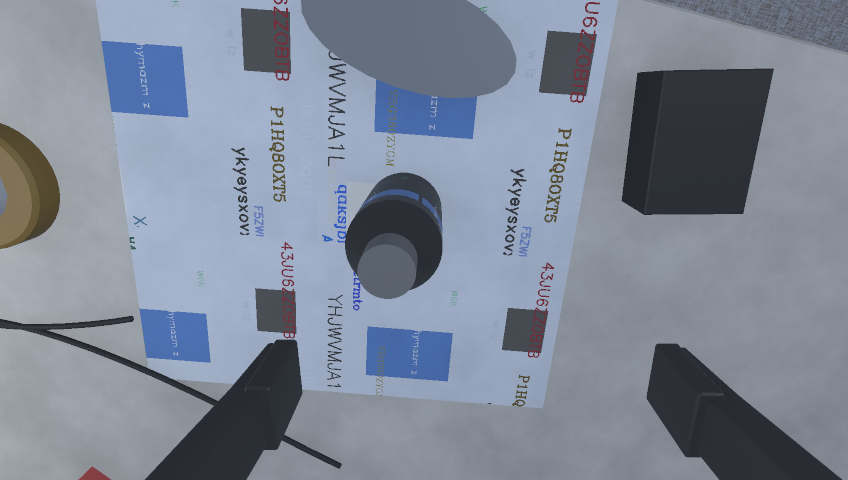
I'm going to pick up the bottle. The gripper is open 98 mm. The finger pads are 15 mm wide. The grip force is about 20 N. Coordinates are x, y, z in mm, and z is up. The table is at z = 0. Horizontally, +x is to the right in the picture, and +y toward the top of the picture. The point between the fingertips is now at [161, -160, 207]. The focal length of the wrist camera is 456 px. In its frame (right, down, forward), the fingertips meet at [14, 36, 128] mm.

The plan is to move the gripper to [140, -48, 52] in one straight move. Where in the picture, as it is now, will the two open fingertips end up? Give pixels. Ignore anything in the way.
[326, 14] and [512, 12]

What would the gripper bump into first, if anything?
Nothing
